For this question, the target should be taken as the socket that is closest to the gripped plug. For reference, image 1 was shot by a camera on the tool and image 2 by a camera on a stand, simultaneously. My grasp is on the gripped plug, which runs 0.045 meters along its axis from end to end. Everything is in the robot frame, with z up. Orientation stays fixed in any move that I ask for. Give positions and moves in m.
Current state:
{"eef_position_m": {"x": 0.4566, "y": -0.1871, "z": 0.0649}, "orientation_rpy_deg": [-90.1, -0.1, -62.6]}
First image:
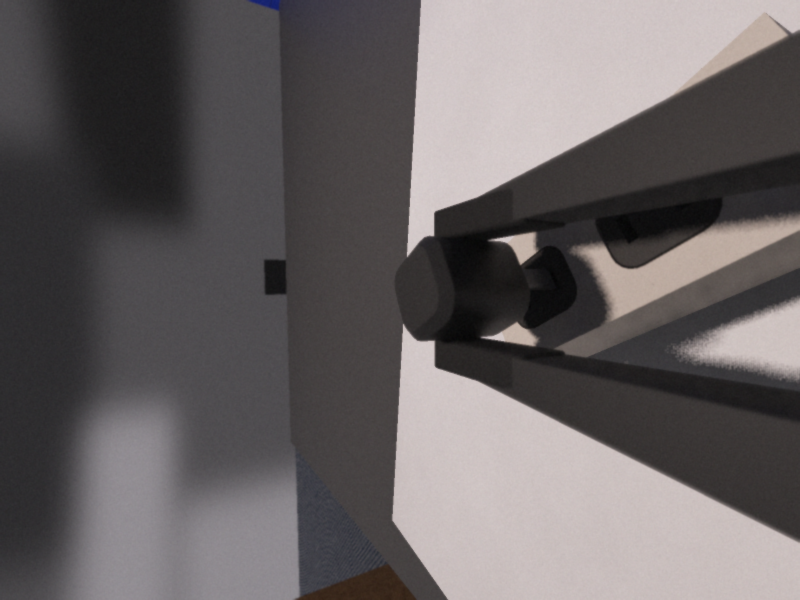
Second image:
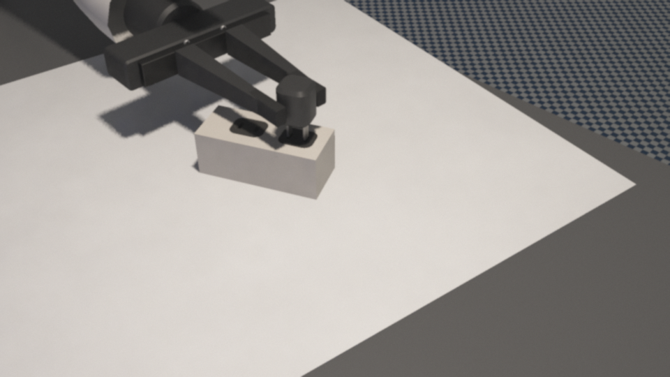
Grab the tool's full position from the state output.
{"x": 0.4566, "y": -0.1871, "z": 0.0649}
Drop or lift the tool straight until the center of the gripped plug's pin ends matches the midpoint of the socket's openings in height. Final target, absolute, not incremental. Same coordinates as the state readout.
{"x": 0.4566, "y": -0.1871, "z": 0.0641}
